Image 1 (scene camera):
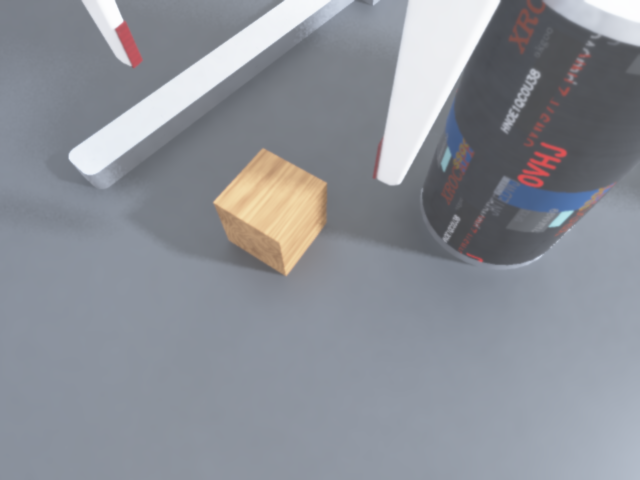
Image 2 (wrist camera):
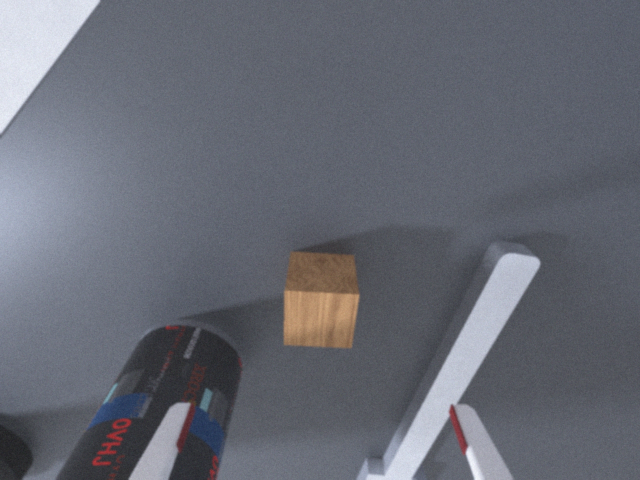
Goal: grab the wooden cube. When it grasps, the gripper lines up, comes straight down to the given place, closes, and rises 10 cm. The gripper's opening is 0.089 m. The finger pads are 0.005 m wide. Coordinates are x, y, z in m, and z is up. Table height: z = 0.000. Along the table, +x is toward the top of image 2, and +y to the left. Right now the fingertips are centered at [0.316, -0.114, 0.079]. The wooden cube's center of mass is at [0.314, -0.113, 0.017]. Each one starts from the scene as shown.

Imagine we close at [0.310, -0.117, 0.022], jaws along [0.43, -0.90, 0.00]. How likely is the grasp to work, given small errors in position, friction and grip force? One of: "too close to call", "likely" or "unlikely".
likely

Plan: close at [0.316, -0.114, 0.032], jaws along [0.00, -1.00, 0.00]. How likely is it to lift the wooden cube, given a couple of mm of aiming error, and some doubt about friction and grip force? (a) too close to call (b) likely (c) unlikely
a

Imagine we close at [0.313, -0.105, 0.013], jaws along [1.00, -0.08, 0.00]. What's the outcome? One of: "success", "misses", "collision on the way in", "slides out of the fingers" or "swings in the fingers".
success

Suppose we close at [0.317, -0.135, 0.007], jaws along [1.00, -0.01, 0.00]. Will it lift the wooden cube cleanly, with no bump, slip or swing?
No.

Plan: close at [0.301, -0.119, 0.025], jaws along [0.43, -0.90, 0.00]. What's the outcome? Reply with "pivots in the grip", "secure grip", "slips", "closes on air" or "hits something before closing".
slips

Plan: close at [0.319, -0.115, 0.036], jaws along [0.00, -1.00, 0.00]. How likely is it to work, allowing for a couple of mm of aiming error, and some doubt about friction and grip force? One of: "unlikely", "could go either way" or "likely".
unlikely

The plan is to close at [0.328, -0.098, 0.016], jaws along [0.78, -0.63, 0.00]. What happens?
It slips out as the fingers close.

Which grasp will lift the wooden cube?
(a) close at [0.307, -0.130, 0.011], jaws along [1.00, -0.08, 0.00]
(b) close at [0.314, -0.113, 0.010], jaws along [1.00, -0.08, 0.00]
(b)

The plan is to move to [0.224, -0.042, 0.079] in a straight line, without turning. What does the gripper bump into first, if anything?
The can

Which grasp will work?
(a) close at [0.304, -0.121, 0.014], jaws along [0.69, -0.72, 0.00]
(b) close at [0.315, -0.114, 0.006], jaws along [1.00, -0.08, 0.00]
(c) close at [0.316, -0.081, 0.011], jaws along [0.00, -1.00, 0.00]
(b)
